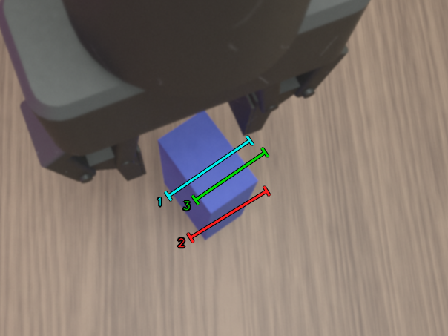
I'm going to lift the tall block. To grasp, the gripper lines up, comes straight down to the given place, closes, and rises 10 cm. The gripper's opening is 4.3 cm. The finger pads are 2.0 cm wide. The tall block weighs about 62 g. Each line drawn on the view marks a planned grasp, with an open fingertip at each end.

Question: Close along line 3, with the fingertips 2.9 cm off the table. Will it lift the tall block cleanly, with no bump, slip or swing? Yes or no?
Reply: No
